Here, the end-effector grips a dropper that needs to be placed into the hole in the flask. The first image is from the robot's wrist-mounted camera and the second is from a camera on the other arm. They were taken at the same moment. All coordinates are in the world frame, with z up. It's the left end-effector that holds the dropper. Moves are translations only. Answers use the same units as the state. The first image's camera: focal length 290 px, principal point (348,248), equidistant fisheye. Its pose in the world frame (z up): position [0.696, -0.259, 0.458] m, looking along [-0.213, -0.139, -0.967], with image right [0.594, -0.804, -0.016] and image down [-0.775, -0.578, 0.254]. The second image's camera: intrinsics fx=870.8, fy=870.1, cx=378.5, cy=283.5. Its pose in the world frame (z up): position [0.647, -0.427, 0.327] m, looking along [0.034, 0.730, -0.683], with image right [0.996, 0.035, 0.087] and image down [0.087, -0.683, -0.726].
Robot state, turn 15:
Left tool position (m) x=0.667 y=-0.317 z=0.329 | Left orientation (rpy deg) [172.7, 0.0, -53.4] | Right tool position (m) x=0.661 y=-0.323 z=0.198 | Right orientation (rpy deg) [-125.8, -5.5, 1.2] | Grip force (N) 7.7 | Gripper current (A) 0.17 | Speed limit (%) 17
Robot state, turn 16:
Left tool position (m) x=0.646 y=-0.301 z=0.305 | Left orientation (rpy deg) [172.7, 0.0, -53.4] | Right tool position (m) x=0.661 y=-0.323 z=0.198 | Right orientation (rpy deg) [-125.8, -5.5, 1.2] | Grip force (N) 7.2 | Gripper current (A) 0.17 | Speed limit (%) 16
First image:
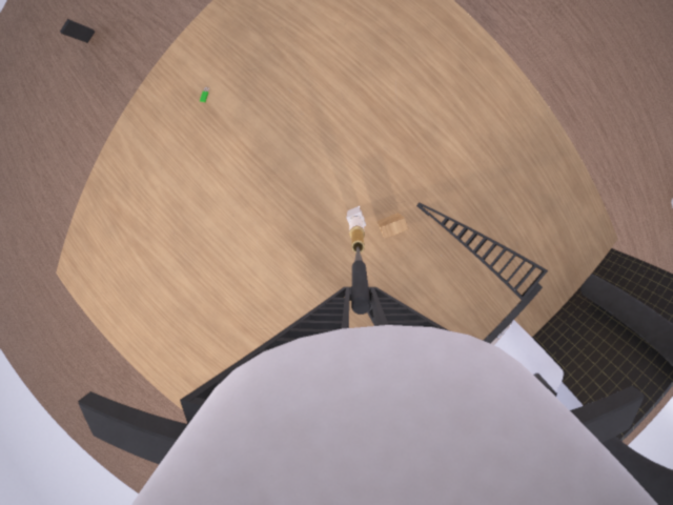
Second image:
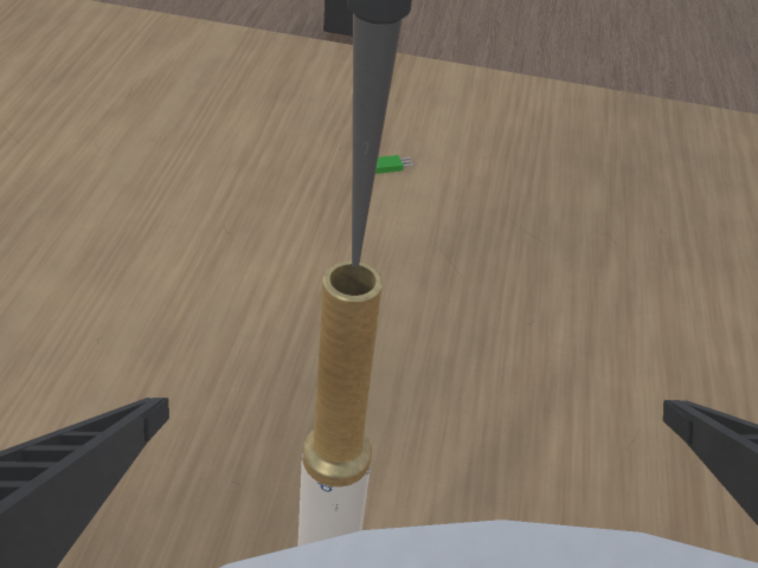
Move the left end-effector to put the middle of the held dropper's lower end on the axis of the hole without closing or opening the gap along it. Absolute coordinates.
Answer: x=0.646 y=-0.301 z=0.305
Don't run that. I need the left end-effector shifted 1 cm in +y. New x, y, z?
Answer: x=0.646 y=-0.291 z=0.305
